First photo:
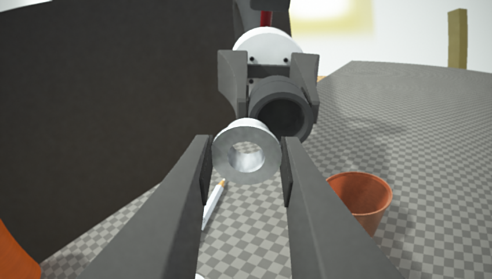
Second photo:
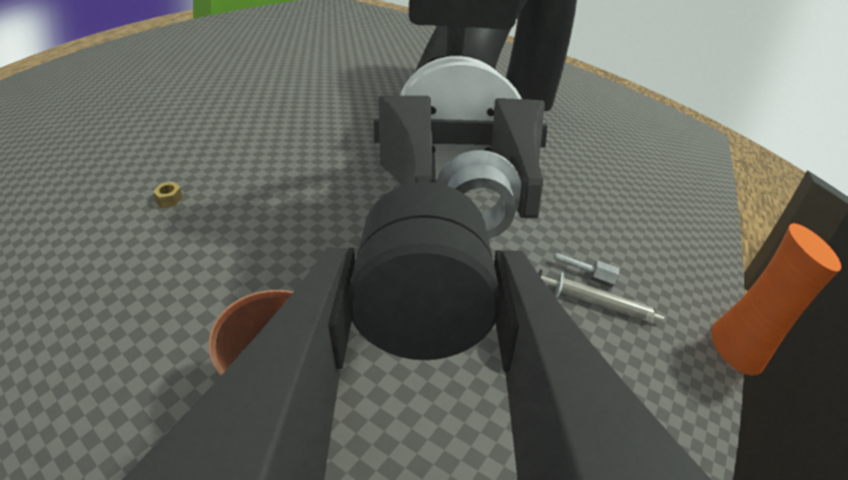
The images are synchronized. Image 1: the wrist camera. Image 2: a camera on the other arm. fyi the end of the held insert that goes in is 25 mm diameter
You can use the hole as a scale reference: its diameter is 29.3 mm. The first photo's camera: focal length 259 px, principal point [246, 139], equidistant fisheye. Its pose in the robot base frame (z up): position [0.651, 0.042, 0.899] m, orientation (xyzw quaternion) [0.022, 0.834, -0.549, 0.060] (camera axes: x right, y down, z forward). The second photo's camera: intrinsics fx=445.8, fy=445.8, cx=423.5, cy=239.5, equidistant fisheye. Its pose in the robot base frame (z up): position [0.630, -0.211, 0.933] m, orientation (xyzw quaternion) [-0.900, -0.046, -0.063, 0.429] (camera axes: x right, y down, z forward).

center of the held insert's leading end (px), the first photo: [247, 139]
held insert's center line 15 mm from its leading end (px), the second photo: [478, 192]
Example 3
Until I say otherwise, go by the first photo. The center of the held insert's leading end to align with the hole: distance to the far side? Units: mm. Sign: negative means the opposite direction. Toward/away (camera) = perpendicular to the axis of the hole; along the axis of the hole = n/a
3
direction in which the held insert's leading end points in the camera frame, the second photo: [-0.05, 0.51, -0.86]
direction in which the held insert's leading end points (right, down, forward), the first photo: [0.06, -0.52, 0.85]
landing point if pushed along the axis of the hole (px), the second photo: [487, 240]
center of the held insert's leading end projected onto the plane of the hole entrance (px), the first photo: [247, 122]
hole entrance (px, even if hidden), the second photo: [425, 238]
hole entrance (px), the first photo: [281, 123]
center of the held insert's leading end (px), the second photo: [480, 210]
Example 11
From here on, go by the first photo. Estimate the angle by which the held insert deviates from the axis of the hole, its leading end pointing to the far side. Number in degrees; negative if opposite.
-1
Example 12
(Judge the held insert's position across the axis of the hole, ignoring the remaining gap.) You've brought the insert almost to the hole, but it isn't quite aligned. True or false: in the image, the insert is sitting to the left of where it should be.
True
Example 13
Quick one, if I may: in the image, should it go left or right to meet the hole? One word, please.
right
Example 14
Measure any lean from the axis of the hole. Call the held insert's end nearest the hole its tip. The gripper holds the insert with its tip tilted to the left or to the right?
The tip is tilted to the right.
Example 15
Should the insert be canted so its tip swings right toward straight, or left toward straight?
Left
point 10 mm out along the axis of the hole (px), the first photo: [283, 131]
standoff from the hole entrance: 20 mm
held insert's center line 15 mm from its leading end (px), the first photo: [246, 156]
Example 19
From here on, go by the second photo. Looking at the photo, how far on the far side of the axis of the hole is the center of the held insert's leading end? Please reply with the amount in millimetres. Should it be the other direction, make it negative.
3
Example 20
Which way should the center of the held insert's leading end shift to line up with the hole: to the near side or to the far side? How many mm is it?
near side, 3 mm
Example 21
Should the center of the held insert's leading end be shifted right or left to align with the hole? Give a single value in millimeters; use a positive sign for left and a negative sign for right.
20
